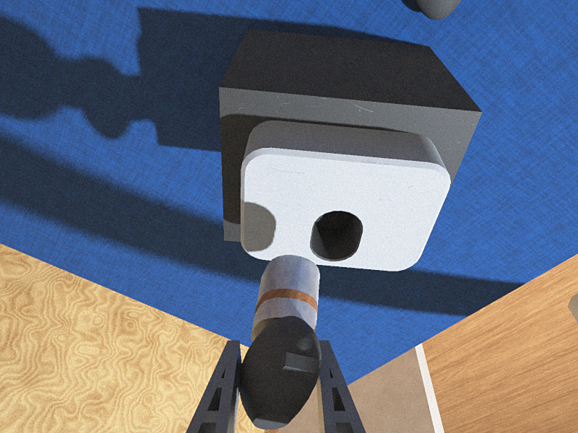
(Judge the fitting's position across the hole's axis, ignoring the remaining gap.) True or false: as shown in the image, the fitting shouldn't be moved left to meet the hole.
True
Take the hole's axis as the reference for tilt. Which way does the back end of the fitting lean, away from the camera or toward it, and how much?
Away from the camera, 10 degrees.
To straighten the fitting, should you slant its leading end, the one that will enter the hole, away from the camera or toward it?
away
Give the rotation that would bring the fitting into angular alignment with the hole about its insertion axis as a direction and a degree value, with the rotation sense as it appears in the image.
anticlockwise 13 deg
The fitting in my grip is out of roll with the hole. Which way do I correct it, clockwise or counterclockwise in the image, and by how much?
Counterclockwise, by 13°.
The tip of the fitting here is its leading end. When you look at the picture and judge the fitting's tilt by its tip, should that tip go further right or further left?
The tip should go further left.
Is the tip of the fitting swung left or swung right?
It's swung right.
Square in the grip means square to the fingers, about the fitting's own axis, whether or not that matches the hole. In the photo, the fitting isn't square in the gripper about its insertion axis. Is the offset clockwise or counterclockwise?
Clockwise
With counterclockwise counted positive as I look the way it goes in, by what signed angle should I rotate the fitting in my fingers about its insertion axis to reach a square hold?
17°
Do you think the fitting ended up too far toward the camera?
Yes
